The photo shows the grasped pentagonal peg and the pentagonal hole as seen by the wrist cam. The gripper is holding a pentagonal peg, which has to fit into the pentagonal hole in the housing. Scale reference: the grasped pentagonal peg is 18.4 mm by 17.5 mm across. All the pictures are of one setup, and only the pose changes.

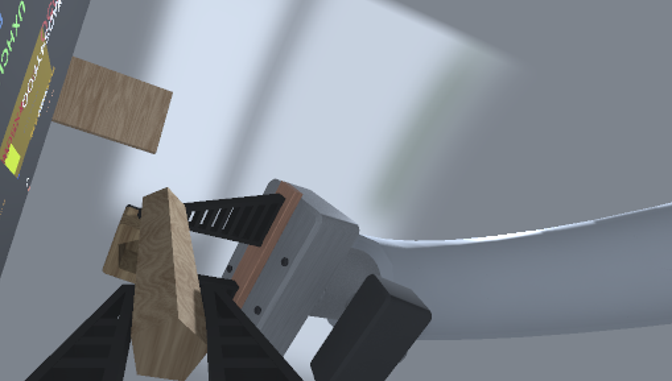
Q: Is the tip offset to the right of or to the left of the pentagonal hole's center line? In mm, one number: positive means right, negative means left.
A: 7
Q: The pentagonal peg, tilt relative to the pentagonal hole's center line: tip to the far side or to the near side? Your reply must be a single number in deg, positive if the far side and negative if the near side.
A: -1
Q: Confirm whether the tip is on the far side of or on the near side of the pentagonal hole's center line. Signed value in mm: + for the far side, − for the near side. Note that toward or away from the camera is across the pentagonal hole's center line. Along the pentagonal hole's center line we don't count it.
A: -34

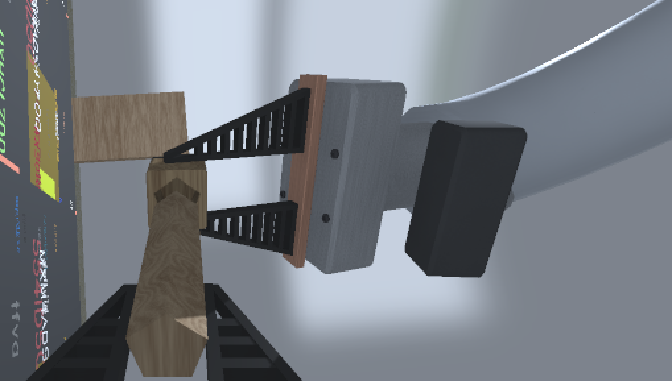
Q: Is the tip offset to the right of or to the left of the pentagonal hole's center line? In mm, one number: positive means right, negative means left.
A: 0
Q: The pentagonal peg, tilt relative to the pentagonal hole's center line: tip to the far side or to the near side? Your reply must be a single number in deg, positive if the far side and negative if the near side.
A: 0
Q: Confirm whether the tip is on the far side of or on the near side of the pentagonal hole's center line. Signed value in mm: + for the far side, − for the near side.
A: 0

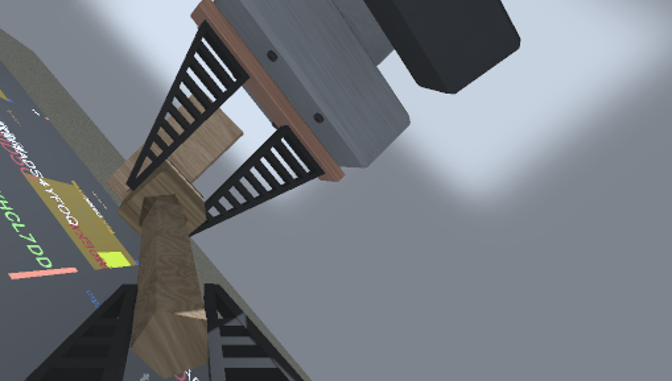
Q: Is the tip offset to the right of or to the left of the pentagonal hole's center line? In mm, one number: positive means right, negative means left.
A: 2
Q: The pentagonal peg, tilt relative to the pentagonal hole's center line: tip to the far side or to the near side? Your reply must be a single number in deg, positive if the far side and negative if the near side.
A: 4
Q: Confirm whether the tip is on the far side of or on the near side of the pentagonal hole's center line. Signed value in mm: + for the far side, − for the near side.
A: 1

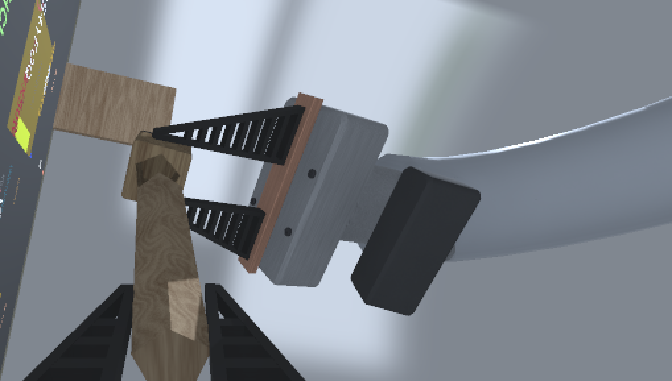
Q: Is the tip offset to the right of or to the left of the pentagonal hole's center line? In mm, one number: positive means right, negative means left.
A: 3
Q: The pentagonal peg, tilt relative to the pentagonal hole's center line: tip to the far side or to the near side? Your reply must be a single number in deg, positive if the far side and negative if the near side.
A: -6
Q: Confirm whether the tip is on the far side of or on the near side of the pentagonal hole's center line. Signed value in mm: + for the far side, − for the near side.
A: 0

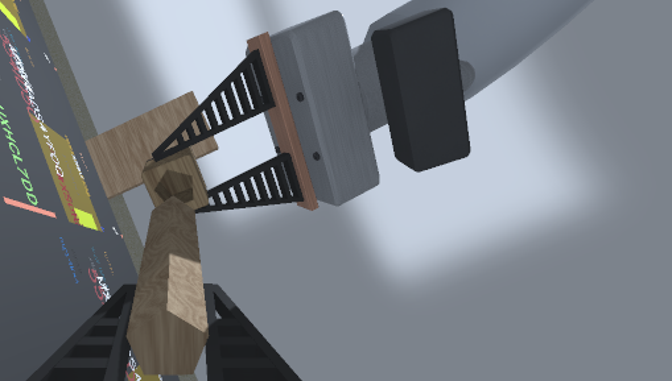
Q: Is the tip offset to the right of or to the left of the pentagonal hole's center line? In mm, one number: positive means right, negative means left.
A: 0
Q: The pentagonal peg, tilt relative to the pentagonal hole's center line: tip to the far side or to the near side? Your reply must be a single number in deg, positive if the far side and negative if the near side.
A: 2
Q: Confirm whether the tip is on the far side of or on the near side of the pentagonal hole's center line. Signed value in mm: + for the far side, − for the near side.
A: 0

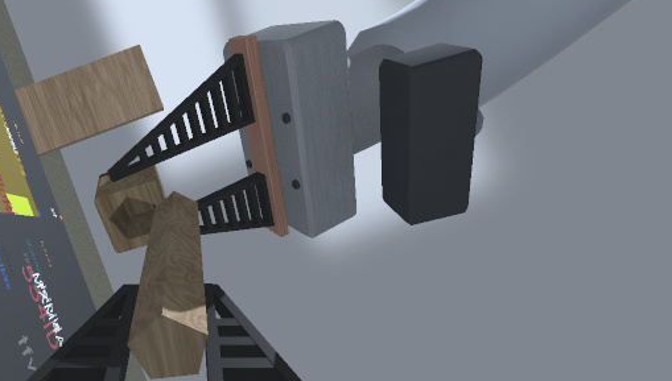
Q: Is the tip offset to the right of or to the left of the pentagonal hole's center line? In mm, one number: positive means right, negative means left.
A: 18
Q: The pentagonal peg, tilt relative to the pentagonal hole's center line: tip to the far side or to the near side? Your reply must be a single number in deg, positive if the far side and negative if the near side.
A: 7
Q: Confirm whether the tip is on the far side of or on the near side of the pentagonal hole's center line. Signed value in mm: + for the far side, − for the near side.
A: -3

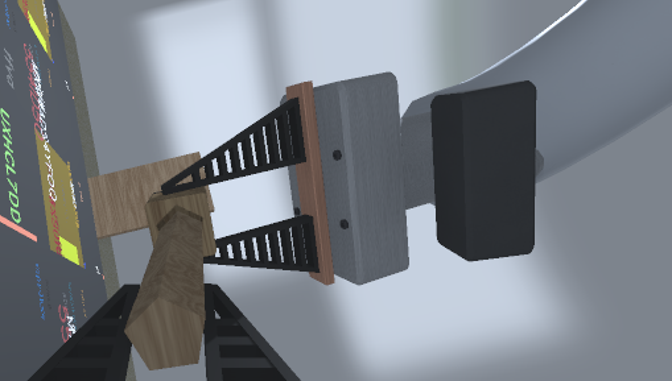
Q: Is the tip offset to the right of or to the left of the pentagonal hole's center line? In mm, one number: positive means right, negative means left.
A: 1
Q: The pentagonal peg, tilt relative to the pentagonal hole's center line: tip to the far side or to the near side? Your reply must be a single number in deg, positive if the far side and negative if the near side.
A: 0
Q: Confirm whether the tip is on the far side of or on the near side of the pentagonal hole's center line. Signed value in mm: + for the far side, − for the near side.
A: 0
